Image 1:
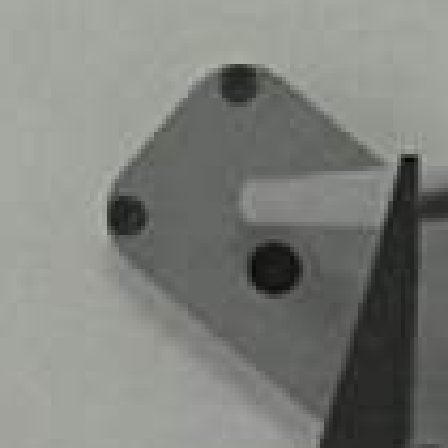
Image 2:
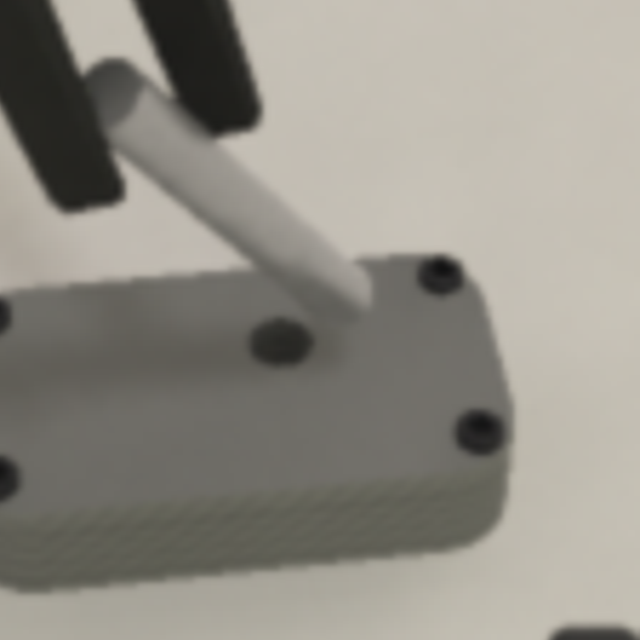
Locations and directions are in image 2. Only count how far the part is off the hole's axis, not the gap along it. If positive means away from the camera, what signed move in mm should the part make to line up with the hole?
+5.3 mm

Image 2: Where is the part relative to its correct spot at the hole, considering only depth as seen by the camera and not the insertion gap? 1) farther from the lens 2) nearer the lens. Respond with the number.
2

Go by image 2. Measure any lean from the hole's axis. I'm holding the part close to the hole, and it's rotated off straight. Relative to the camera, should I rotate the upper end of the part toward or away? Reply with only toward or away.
away

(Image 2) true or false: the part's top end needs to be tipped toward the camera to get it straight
false

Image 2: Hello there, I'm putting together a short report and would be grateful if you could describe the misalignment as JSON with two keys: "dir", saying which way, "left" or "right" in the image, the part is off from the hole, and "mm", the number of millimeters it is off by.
{"dir": "right", "mm": 8.2}

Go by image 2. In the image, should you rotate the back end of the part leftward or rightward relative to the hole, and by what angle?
Rightward, 24°

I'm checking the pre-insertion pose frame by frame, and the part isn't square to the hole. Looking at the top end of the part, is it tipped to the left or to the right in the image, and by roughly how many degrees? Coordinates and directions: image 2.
To the left, about 24°

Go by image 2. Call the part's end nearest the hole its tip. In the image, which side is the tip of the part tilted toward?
Right
